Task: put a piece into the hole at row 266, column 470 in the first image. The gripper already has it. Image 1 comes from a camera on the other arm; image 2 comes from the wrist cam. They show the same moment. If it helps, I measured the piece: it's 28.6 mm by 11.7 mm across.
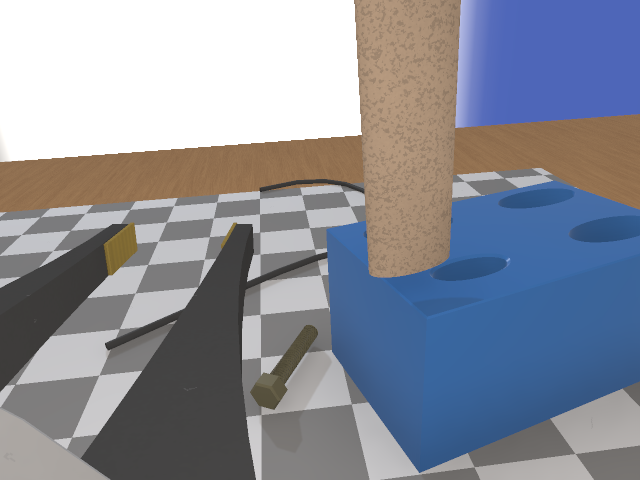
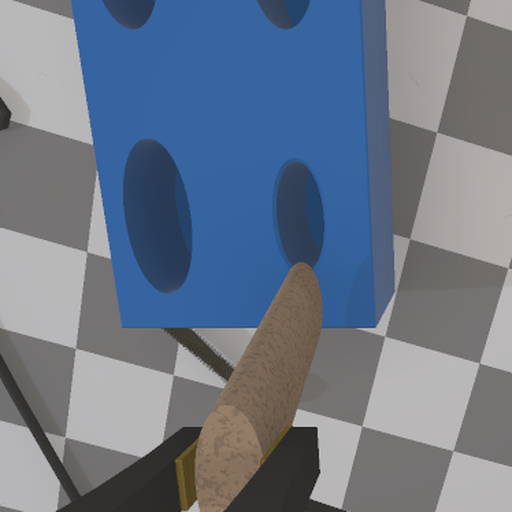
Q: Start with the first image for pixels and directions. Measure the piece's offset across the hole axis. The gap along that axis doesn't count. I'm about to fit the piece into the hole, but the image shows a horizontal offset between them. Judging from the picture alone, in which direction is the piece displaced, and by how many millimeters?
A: Left, 20.1 mm.
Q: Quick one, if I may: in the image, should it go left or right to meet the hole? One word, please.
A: right
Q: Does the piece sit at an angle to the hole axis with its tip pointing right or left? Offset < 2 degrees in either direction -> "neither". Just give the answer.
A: neither
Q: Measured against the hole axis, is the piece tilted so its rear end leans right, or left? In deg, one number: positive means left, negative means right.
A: 1
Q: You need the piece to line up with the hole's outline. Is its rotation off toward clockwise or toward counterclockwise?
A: It's off toward clockwise.
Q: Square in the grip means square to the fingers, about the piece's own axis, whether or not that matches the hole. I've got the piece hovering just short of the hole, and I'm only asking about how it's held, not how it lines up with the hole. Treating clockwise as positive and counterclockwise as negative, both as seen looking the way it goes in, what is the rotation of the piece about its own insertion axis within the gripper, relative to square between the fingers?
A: 5°
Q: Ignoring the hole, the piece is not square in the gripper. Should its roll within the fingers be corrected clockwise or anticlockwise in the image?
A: Anticlockwise
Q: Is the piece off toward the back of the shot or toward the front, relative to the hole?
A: Toward the front
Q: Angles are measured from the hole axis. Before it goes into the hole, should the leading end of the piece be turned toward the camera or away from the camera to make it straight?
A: toward
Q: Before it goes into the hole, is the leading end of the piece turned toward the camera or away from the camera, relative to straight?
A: away
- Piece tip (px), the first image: (409, 263)
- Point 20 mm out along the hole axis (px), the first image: (475, 213)
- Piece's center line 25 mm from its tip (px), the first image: (409, 194)
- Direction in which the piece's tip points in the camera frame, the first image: [0.09, 0.86, 0.51]
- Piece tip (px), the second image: (301, 312)
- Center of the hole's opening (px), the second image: (299, 218)
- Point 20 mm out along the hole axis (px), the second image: (284, 225)
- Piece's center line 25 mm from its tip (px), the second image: (290, 338)
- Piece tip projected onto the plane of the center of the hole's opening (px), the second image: (307, 307)
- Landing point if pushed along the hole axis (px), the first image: (409, 283)
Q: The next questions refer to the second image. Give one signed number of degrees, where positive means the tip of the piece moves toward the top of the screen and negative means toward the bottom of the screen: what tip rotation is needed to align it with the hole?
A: -5
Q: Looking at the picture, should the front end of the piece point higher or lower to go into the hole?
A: lower
